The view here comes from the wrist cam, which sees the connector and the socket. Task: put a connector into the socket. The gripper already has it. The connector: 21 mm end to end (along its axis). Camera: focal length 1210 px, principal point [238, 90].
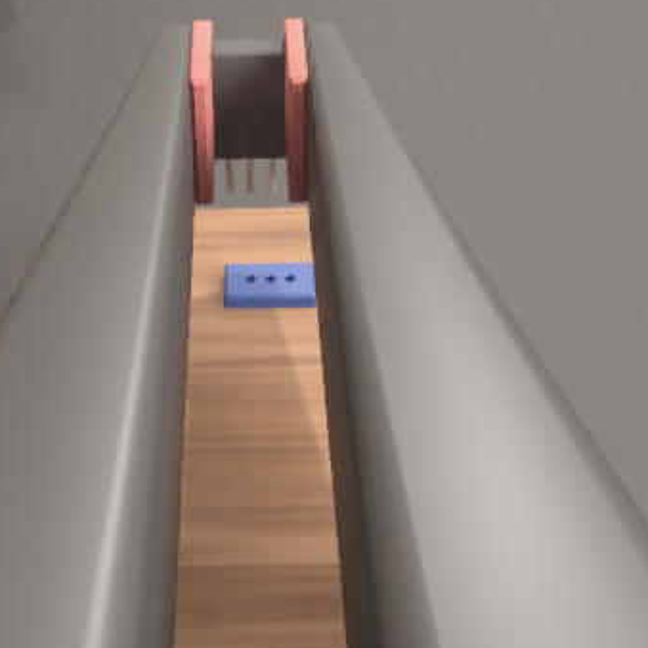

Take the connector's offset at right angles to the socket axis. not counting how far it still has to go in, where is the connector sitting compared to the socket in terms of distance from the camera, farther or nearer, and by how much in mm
farther, 2.2 mm
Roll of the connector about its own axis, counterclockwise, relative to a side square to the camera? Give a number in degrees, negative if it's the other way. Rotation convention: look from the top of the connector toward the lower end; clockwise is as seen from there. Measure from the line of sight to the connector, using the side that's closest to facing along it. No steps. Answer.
0.0
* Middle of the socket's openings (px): [269, 278]
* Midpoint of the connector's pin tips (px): [251, 190]
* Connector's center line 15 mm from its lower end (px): [248, 89]
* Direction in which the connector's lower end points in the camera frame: [0.02, 0.84, 0.53]
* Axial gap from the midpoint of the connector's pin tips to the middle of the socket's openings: 12.4 mm
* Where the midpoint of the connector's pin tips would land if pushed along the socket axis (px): [252, 267]
